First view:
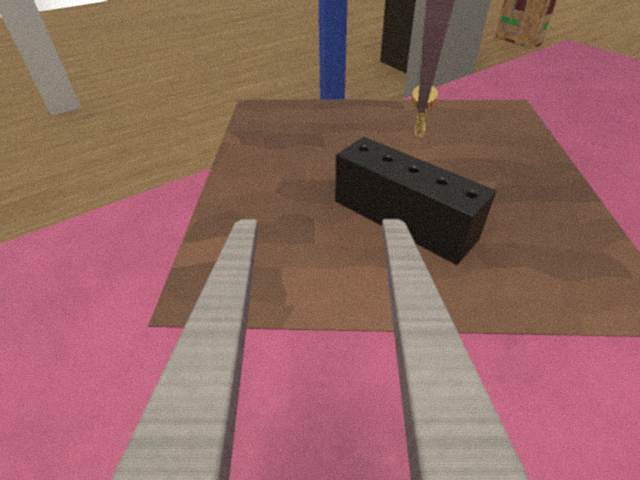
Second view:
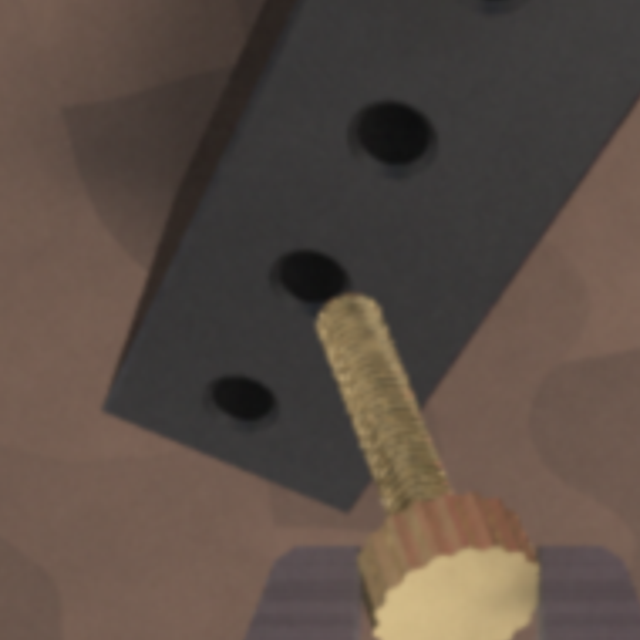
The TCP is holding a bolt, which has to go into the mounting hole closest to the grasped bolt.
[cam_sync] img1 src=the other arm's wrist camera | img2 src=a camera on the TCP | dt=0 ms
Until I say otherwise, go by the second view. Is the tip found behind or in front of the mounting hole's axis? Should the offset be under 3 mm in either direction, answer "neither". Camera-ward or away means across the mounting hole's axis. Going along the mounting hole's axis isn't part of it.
neither
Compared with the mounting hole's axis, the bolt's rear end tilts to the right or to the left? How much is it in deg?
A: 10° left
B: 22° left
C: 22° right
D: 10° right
C
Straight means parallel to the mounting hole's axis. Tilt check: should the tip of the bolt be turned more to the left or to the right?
right
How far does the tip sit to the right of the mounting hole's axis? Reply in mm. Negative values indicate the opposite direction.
-0.5
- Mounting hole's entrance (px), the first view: (413, 169)
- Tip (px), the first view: (419, 133)
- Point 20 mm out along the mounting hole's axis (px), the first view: (418, 144)
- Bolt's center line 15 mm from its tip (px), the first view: (421, 118)
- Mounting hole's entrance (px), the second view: (392, 140)
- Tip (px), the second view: (348, 318)
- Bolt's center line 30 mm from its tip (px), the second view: (439, 553)
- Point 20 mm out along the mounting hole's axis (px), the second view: (365, 263)
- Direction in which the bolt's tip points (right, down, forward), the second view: [-0.29, -0.76, 0.59]
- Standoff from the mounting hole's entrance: 27.6 mm
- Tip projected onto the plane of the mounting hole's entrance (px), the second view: (386, 143)
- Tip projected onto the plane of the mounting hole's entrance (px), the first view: (413, 168)
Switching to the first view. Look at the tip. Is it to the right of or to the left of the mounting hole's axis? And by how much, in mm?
Left, 0.4 mm
